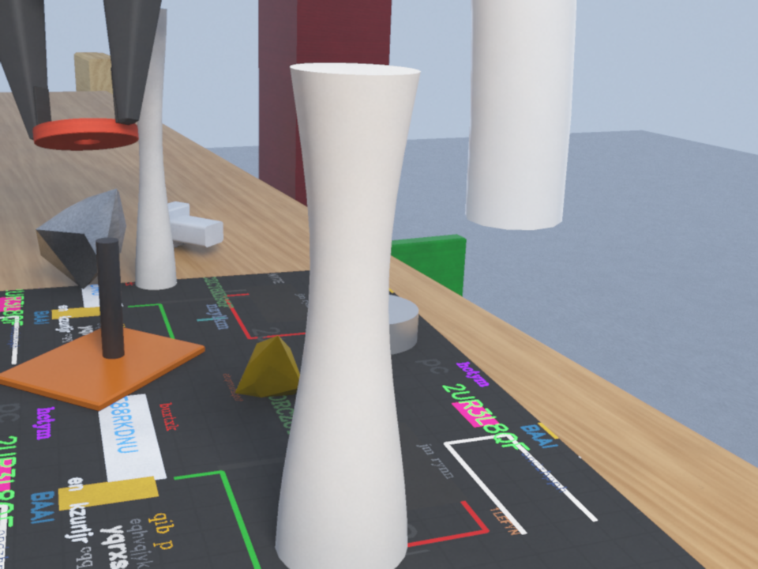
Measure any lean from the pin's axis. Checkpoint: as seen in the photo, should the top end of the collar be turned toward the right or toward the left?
right

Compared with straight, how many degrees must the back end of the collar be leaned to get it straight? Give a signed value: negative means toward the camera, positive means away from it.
-20°

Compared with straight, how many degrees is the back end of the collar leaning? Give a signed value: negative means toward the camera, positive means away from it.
+20°

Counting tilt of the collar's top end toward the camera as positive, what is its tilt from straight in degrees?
-20°

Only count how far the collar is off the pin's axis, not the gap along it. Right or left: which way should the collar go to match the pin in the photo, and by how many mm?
Right, 5.5 mm

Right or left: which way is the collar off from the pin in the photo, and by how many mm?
Left, 5.5 mm

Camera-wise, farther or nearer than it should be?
Farther
